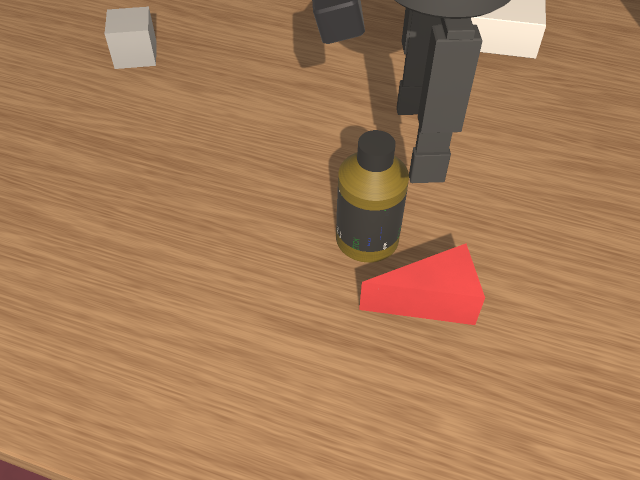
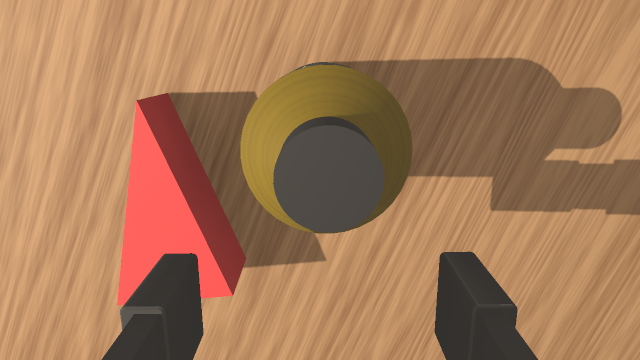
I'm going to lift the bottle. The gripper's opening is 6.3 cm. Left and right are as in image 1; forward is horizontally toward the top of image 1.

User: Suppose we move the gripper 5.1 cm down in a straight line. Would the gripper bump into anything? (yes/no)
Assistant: no
